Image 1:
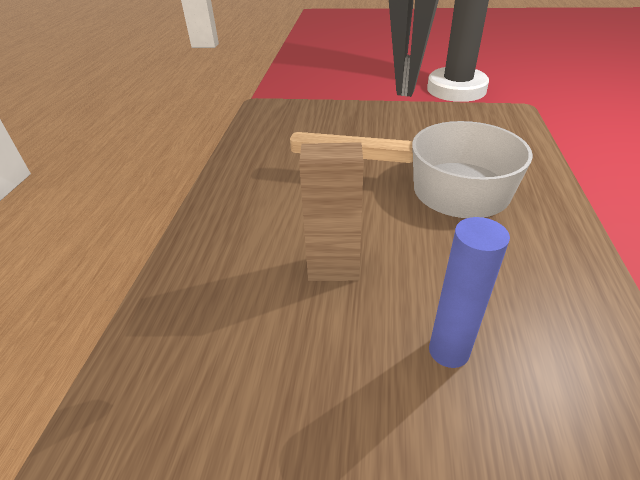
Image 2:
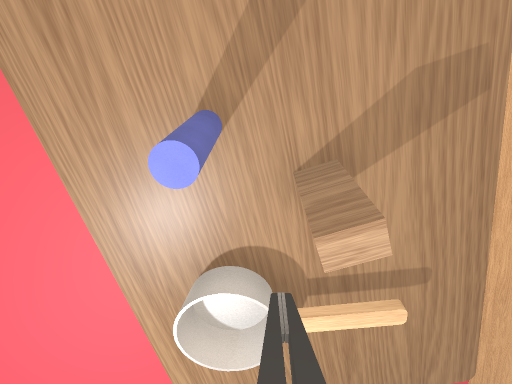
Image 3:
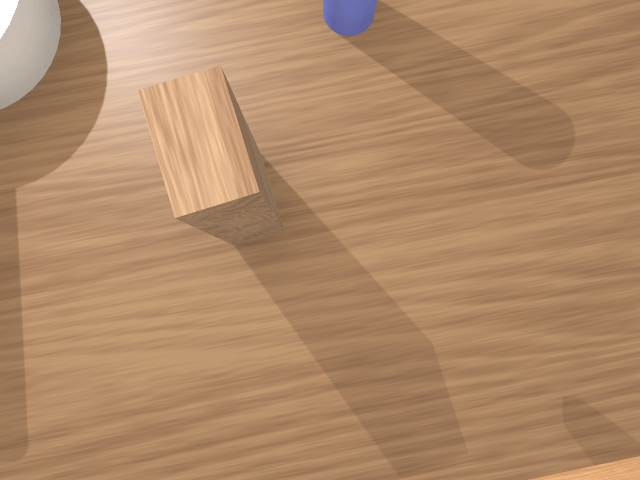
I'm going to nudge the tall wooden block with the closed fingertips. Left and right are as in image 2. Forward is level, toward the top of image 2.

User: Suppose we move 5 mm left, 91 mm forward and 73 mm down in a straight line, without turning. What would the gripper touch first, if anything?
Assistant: Nothing
